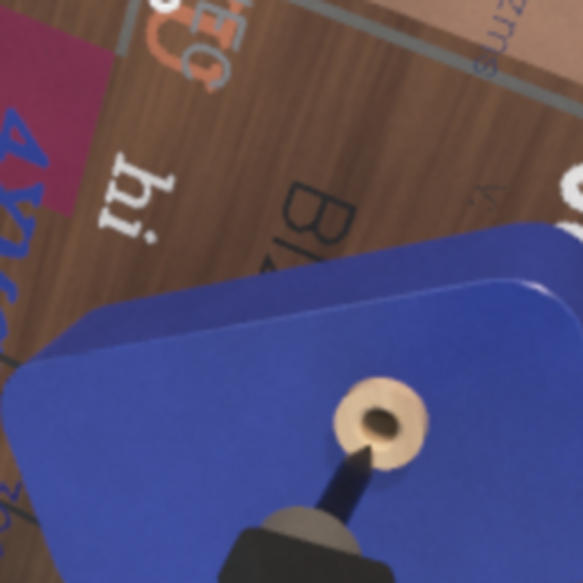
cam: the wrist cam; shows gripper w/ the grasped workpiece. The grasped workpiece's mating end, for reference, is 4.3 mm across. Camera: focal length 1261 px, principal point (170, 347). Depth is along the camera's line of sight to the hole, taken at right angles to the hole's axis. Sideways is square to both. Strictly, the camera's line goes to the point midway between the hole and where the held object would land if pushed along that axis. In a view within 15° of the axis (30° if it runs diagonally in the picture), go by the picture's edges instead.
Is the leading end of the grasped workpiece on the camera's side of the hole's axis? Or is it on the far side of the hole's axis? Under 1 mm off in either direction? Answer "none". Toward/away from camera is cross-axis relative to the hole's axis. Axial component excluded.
none
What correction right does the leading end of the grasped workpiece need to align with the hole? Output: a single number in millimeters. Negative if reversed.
-0.2
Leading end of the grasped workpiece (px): (369, 446)
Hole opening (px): (378, 428)
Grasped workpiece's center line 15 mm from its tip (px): (337, 503)
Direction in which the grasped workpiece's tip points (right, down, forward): [0.38, -0.37, 0.85]
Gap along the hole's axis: 4.8 mm
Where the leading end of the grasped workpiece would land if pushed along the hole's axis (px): (378, 430)
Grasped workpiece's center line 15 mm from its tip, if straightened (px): (337, 503)
